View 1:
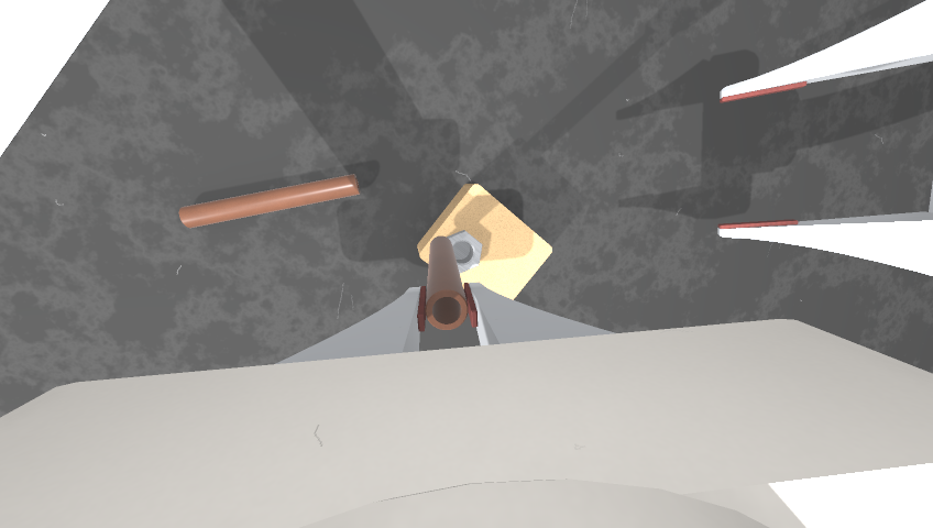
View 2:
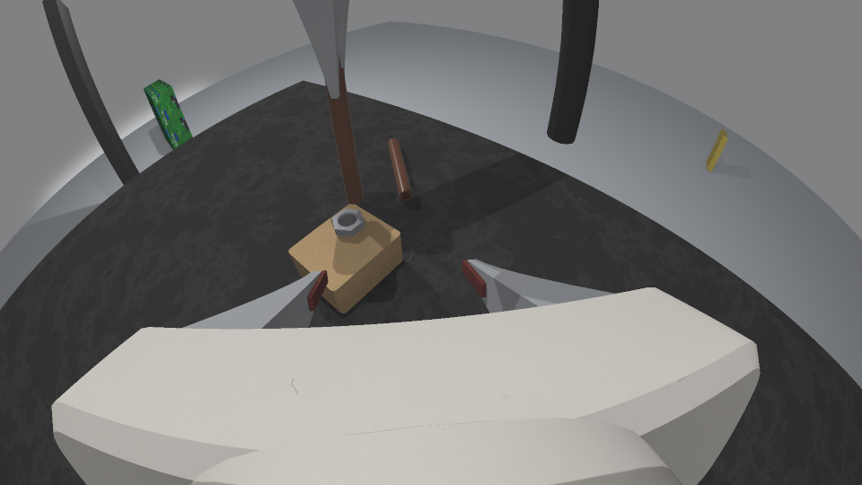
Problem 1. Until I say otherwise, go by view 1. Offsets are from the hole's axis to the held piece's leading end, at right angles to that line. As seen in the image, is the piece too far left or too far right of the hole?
Too far left

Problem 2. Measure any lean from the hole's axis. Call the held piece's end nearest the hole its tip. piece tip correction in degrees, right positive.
-5.4

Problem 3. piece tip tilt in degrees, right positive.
5.4

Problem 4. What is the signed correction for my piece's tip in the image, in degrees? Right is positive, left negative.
-5.4°

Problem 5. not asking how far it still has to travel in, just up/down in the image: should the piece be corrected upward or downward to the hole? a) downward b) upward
a
